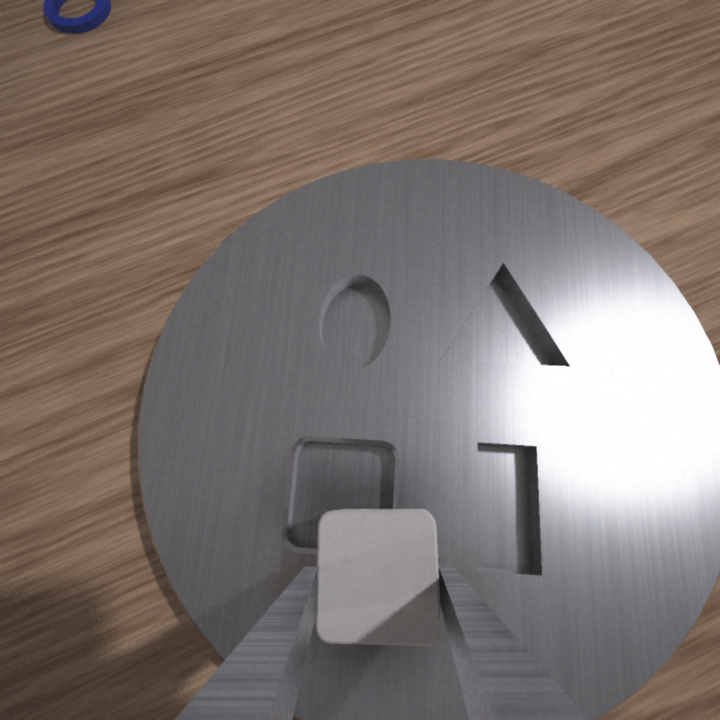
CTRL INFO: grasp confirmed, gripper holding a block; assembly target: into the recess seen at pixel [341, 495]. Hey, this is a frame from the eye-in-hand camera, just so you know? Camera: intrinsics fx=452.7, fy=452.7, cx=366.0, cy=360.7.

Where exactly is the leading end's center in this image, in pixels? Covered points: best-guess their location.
[383, 563]

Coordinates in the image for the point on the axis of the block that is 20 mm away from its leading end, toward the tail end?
[377, 574]

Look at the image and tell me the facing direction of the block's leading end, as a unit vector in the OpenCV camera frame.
[0.11, 0.29, 0.95]

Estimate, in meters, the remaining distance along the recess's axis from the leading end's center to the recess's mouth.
Can't tell exactly when looking along the axis: roughly 0.0000 to 0.0060 m. A side view would settle it.

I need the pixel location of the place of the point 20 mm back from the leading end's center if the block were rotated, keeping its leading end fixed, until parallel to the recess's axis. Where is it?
[384, 575]

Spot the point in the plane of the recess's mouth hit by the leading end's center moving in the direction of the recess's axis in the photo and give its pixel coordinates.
[383, 563]

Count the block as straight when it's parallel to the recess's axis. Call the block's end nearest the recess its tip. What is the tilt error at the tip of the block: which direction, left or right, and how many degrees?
Right, 5°

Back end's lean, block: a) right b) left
b

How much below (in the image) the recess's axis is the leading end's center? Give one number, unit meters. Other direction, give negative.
0.0203

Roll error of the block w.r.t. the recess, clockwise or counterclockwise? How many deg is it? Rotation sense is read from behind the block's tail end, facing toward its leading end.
counterclockwise, 4°

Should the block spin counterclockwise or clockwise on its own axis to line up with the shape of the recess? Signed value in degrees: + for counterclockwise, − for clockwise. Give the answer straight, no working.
-4
